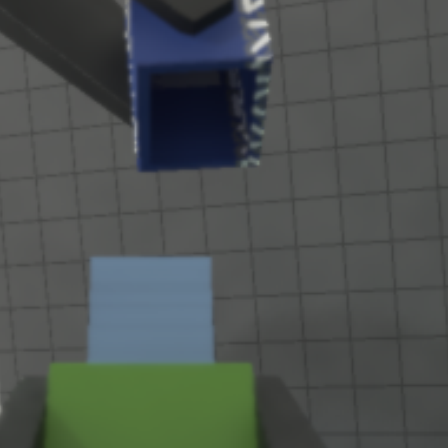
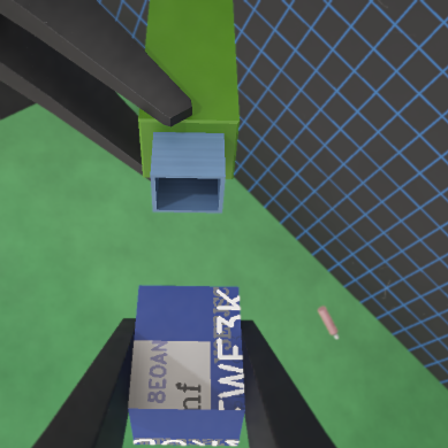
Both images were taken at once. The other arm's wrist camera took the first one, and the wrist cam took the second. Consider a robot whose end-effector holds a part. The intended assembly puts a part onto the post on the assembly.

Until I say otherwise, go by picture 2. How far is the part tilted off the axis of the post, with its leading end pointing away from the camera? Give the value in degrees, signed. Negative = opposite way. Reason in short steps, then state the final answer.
Leading end at (188, 307)
30 mm back along its center line: (186, 420)
If it were straight, that would be at (186, 424)
The difference has a component of 3.5 px nearer to the camera
At about 1.6 px/mm, that's 3.5 / 1.6 = 2.2 mm
Its back end leans asin(2.2 / 30) = 4° that way, so its leading end points further from the camera
Answer: +4
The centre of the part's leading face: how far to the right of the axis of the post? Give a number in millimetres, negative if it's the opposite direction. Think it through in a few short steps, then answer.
Leading end at (188, 307), post at (187, 194)
Gap along the axis ≈ 31.4 mm
Pushed straight on, it lands at (189, 212)
Its miss has a component of 2.6 px to the right
Scale that way ≈ 3.62 px/mm
Offset = 2.6 / 3.62 = 0.7 mm
Answer: +0.7
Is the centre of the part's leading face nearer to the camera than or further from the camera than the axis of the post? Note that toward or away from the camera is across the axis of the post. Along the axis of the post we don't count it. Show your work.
Picture 2: leading end at (188, 307), post at (187, 194)
Picture 1: leading end at (201, 118), post at (150, 300)
Let g be the gap along the axis, d the offset away from picture 2's camera, and s the offset to the right in picture 2
s ≈ 0.7 mm
In picture 2 it looks 28.1 mm out along the axis: 0.74 g + 0.68 d = 28.1
In picture 1 it looks 7.3 mm across the axis (right is positive): 1.0 d = 7.3
Solving: g = 31.3 mm, d = 7.3 mm
Answer: Further
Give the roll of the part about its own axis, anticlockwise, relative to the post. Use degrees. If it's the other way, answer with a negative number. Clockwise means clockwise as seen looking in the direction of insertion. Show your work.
Across its leading end, its midline runs from (141, 307) to (235, 308)
Matched to the post, that would run from (141, 307) to (235, 308)
So it's rolled about 0°
Answer: 0
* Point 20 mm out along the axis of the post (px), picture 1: (150, 178)
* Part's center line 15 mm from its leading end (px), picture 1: (192, 44)
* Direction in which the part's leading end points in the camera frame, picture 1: [0.07, 0.84, -0.54]
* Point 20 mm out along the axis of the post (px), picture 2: (186, 253)
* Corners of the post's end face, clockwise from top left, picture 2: (150, 175), (225, 176), (222, 213), (152, 211)
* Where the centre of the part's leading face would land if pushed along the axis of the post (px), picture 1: (207, 303)
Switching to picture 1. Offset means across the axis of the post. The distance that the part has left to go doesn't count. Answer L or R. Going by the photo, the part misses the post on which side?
R
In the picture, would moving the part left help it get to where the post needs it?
Yes
